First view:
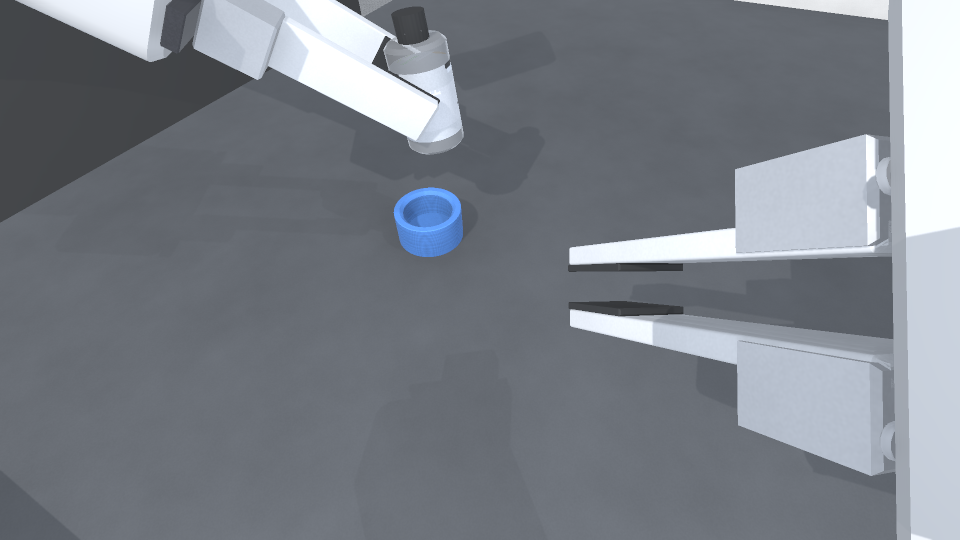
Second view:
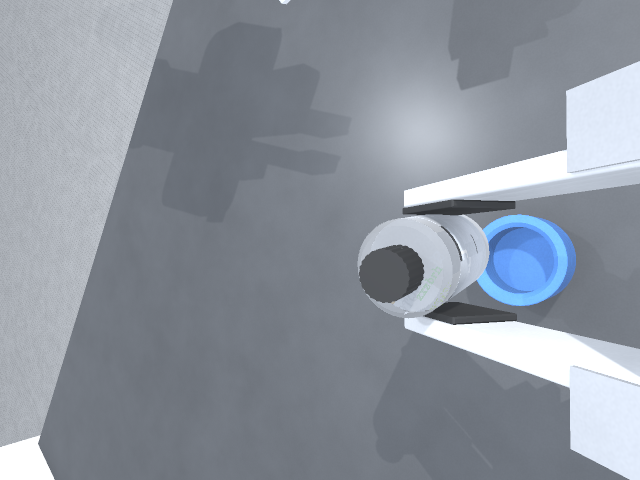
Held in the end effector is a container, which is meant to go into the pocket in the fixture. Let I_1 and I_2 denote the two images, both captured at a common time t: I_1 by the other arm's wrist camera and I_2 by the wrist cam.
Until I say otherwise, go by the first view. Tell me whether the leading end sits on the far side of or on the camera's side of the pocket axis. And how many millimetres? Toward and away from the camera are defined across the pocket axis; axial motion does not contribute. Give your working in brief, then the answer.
The first view: leading end at (437, 142), pocket at (427, 208)
The second view: leading end at (450, 250), pocket at (516, 260)
Let g be the gap along the axis, d the offset away from the first view's camera, and s the offset to the right in the first view
s ≈ 10.8 mm
In the first view it looks 34.5 mm out along the axis: 0.77 g + 0.64 d - 0.02 s = 34.5
In the second view it looks -6.5 mm across the axis (down is positive): 1.0 d - 0.03 s = -6.5
Solving: g = 50.2 mm, d = -6.2 mm
Final answer: Camera's side, 6.2 mm

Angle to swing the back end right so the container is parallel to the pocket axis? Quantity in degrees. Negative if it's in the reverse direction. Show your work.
Leading end at (437, 142)
50 mm back along its center line: (415, 46)
If it were straight, that would be at (425, 48)
The difference has a component of 10.1 px left
At about 2.14 px/mm, that's 10.1 / 2.14 = 4.7 mm
Its back end leans asin(4.7 / 50) = 5° that way, so its leading end points right
Final answer: 5

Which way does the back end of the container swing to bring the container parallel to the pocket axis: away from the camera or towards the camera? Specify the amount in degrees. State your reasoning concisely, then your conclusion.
Leading end at (437, 142)
50 mm back along its center line: (415, 46)
If it were straight, that would be at (425, 48)
The difference has a component of 4.9 px away from the camera
At about 0.89 px/mm, that's 4.9 / 0.89 = 5.5 mm
Its back end leans asin(5.5 / 50) = 6° that way, so its leading end points towards the camera
Final answer: Towards, 6°
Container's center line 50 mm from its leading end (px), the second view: (403, 268)
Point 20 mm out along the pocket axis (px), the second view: (503, 261)
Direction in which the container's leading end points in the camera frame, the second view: [0.52, -0.09, 0.85]
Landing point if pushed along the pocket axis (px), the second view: (491, 249)
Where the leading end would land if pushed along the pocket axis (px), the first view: (445, 212)

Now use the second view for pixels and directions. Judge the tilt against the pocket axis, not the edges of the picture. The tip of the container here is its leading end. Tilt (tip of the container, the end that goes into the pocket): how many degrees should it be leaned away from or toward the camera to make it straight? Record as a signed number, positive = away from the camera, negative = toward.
-6°
